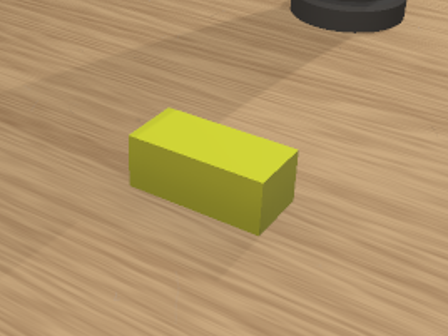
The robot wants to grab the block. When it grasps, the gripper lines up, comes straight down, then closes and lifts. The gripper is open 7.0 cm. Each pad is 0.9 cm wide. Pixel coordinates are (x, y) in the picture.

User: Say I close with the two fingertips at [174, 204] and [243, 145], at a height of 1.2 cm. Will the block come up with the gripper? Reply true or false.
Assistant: true
